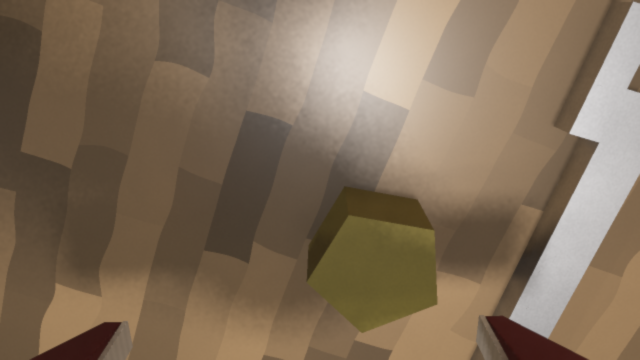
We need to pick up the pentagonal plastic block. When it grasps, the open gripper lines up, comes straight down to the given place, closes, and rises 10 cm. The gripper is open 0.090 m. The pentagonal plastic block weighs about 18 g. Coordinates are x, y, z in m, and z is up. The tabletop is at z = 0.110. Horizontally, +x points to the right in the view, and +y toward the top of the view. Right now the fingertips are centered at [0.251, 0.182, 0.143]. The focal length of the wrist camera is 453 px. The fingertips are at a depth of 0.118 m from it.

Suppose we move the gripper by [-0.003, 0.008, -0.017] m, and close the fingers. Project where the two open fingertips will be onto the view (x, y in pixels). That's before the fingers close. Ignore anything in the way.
[139, 273] and [450, 267]

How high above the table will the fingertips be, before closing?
0.016 m

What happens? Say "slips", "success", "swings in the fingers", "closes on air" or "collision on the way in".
success

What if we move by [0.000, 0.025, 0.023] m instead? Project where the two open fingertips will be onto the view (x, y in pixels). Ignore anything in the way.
[66, 303] and [530, 296]
